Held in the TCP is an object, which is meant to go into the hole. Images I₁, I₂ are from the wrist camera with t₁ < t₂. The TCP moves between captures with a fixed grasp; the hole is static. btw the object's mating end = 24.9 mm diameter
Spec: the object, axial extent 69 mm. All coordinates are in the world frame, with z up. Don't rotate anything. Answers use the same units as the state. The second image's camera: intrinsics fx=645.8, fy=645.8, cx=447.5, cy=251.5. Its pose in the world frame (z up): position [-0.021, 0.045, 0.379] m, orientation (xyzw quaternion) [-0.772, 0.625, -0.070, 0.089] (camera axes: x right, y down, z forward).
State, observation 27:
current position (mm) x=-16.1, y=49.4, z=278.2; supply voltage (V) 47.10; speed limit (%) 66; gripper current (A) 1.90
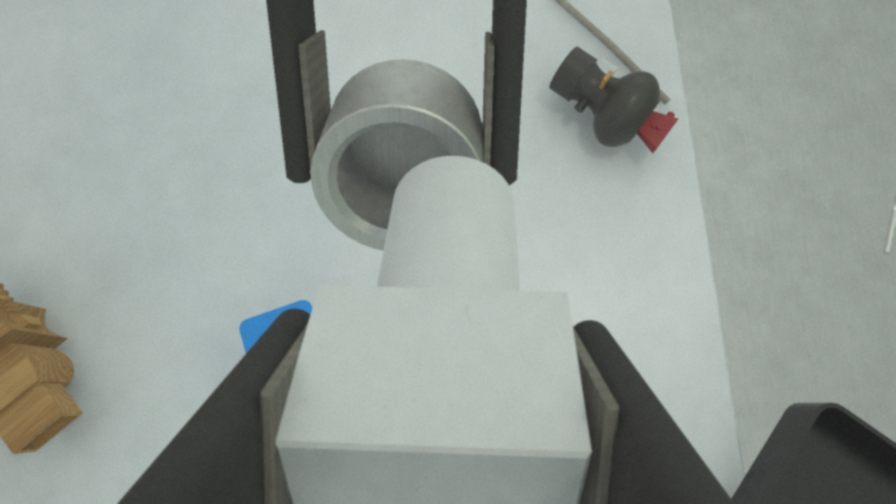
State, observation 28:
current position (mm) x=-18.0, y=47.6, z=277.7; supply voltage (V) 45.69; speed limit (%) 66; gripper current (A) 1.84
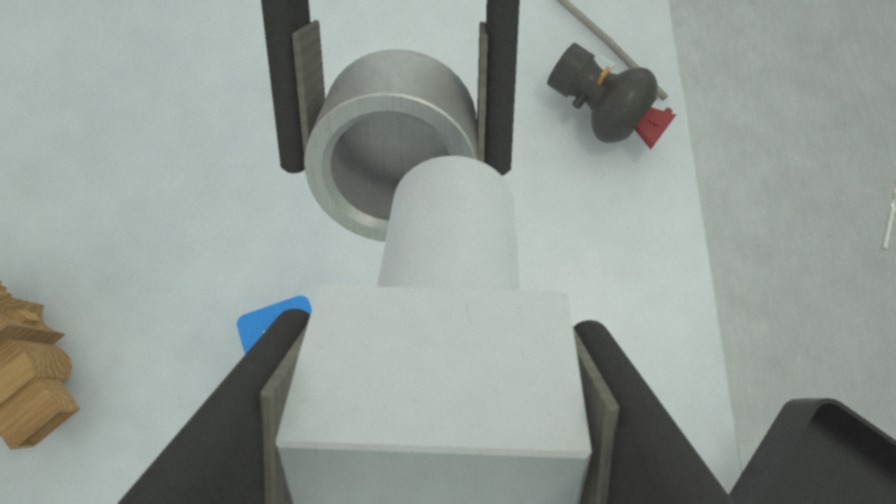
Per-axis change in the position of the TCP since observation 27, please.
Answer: x=-1.9, y=-1.8, z=-0.5
